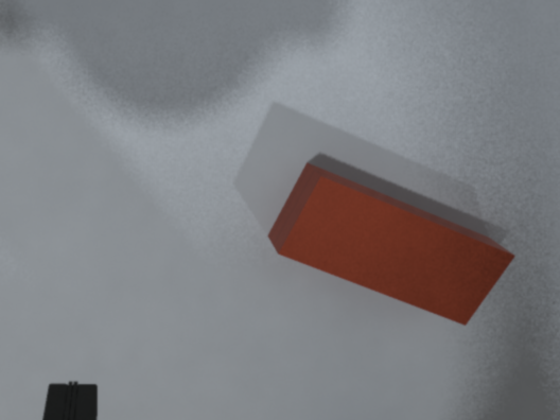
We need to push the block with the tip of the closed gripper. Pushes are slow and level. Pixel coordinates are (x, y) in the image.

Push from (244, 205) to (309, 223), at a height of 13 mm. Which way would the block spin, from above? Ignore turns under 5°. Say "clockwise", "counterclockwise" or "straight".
straight
